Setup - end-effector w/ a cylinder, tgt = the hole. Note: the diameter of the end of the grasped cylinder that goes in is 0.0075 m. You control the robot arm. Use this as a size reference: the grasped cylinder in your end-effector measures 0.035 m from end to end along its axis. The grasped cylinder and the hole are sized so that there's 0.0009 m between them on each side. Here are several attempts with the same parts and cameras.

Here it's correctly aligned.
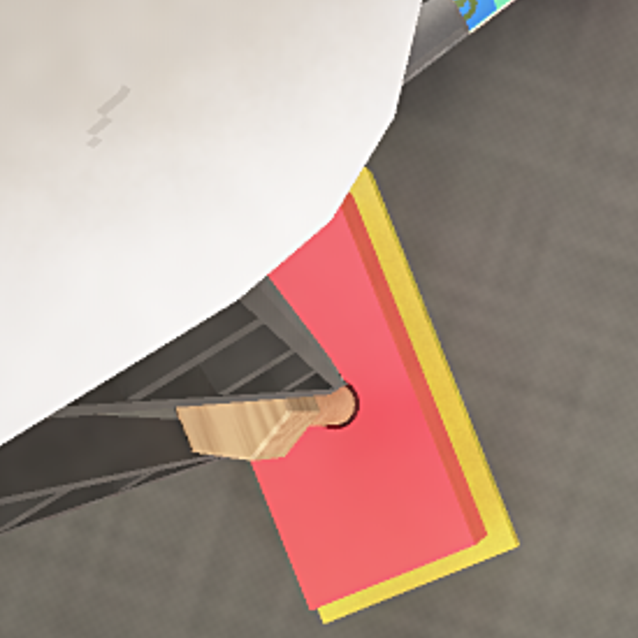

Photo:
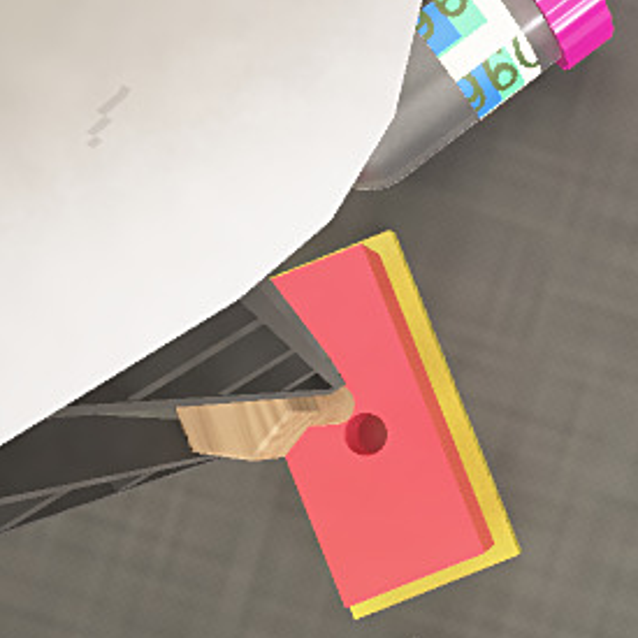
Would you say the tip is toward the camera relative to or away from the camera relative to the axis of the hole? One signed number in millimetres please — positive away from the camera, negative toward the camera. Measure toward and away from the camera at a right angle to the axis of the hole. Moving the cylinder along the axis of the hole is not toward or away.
-4.1
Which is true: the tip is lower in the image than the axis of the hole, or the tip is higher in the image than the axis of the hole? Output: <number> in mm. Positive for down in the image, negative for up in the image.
-6.3
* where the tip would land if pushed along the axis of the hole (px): (383, 404)

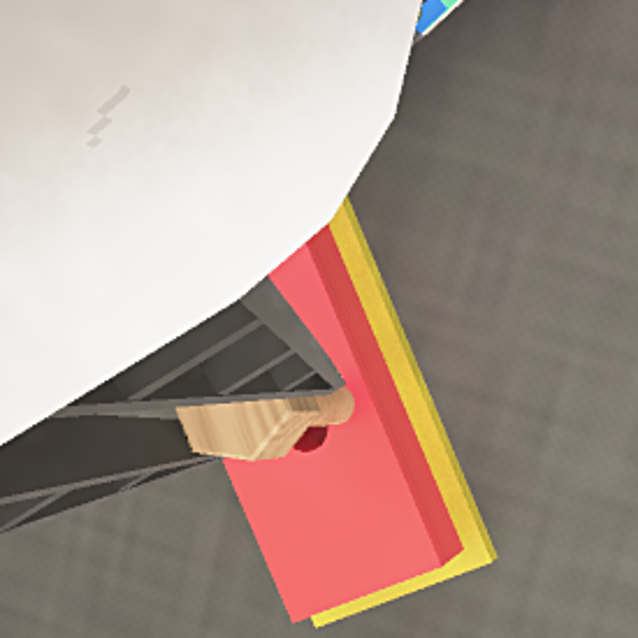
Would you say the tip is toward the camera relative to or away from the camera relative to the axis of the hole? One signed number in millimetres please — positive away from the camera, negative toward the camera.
-7.4
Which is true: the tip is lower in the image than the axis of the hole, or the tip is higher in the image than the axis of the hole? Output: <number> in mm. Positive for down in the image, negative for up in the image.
-3.1
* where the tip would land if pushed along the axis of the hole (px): (336, 403)

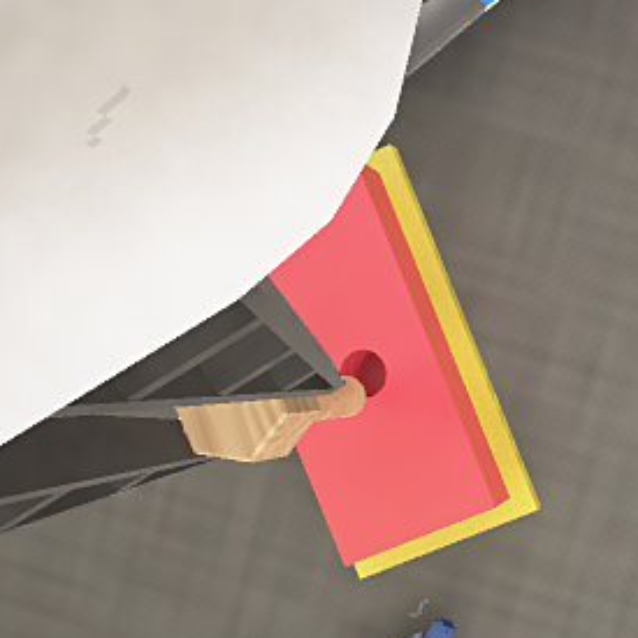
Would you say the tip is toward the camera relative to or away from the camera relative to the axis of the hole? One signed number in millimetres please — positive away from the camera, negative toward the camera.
-0.4
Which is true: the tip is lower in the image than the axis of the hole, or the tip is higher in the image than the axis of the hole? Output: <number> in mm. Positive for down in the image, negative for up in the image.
4.0
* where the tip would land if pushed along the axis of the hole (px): (366, 394)

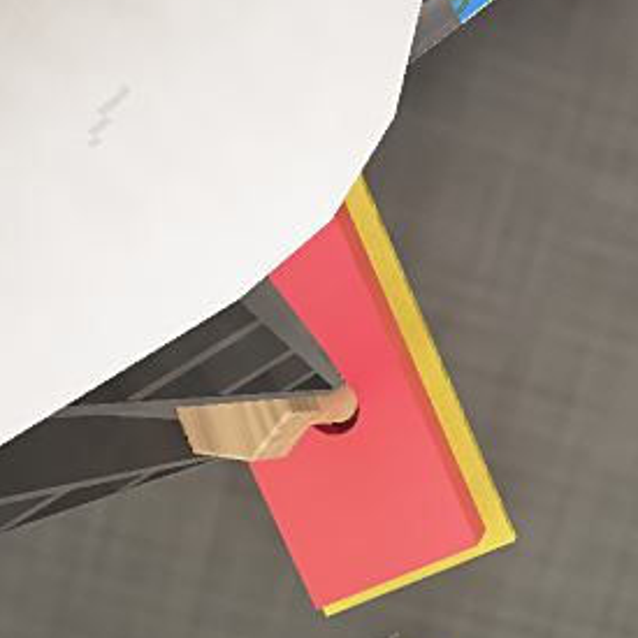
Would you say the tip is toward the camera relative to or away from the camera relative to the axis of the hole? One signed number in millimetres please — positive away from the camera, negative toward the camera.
-1.3
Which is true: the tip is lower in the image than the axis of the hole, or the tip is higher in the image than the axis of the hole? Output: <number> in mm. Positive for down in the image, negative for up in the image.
-1.3
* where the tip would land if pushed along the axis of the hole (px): (337, 401)

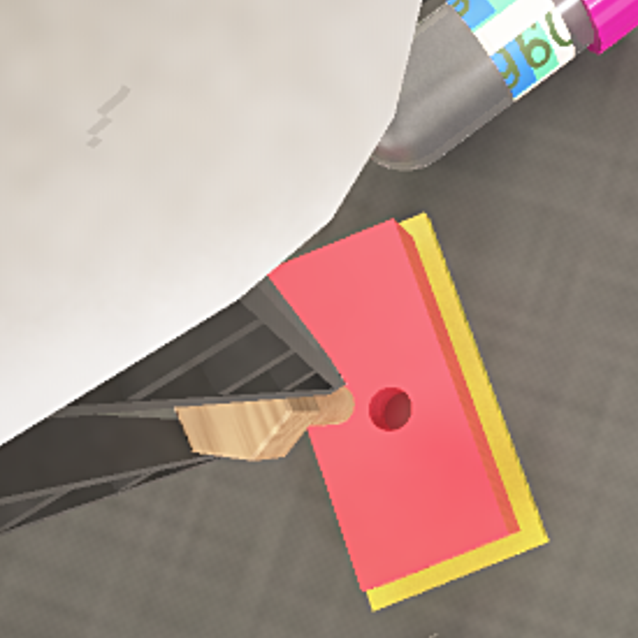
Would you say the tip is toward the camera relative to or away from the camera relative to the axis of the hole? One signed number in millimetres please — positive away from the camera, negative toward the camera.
1.4
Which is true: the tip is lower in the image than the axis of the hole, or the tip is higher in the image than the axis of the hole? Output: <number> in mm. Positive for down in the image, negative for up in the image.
1.8
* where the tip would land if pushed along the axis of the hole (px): (381, 415)

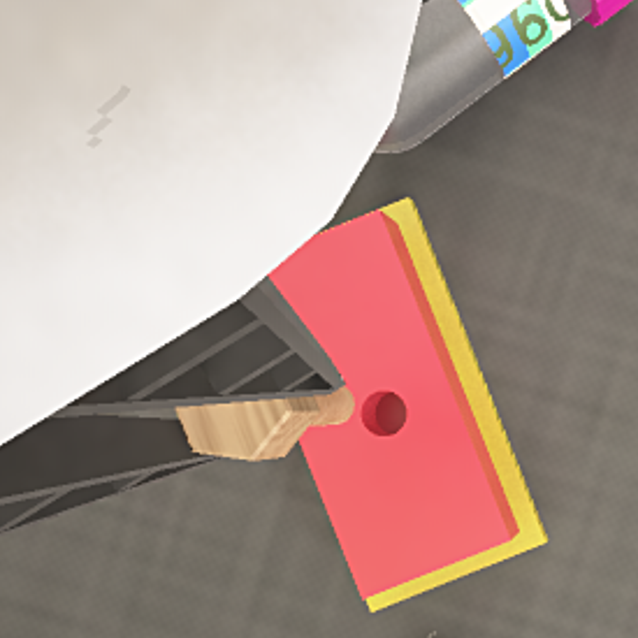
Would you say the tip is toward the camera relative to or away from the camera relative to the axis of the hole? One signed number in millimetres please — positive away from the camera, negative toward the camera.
3.8
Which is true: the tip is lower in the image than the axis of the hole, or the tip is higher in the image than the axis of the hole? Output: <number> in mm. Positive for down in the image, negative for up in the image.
-1.8
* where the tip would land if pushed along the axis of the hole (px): (365, 404)

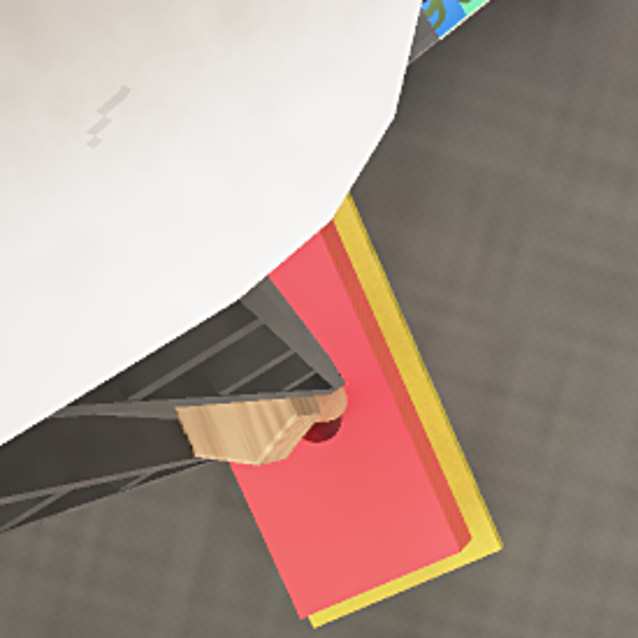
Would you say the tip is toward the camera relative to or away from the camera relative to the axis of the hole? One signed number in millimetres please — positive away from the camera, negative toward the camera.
-3.1
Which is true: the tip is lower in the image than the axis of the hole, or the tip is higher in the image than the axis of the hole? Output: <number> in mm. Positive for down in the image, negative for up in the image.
-2.9
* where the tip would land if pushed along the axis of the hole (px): (330, 399)
